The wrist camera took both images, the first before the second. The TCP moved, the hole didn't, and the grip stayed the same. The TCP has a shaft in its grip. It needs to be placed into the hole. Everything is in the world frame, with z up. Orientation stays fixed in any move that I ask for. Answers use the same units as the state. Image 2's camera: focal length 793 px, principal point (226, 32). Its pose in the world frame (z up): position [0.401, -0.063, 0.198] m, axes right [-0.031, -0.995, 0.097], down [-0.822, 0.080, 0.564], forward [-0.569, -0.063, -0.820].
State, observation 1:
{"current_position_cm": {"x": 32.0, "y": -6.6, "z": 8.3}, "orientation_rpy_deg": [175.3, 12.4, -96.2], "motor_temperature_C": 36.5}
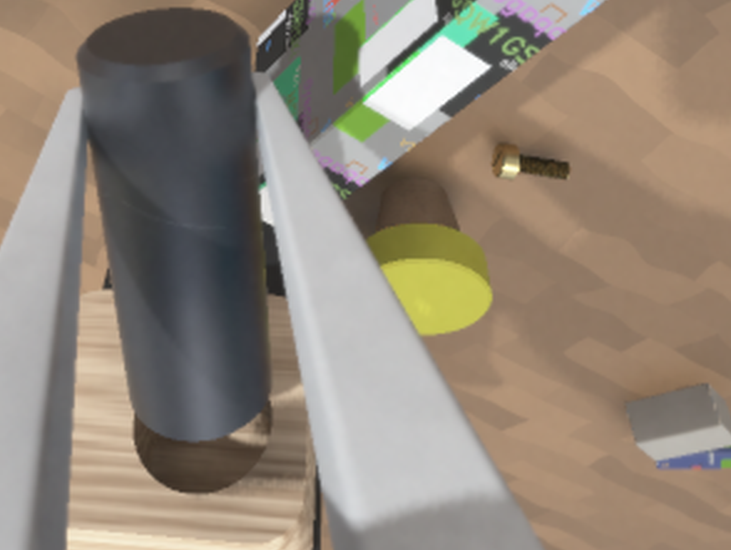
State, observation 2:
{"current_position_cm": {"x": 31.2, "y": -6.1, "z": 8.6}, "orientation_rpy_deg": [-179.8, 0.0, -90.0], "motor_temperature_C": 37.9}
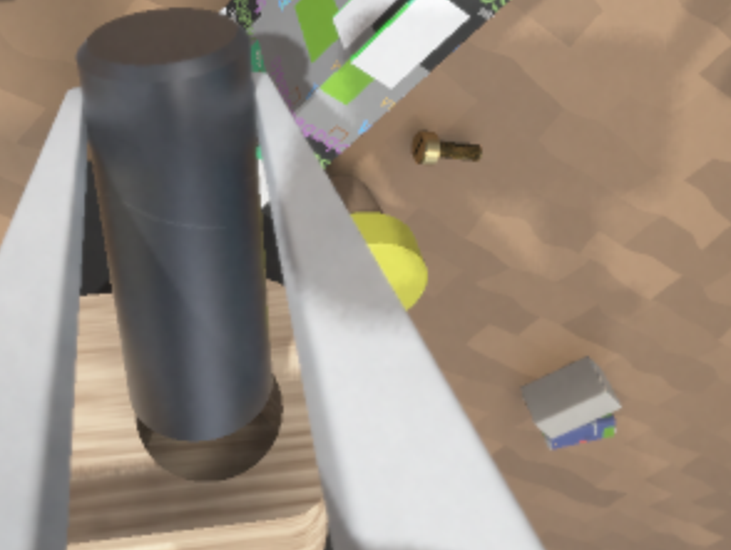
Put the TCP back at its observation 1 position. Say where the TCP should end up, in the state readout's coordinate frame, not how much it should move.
{"x": 32.0, "y": -6.6, "z": 8.3}
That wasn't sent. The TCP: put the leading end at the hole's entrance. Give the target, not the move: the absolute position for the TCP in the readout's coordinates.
{"x": 30.7, "y": -6.2, "z": 8.7}
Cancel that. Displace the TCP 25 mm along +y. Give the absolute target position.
{"x": 31.2, "y": -3.6, "z": 8.6}
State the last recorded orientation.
[-179.8, 0.0, -90.0]
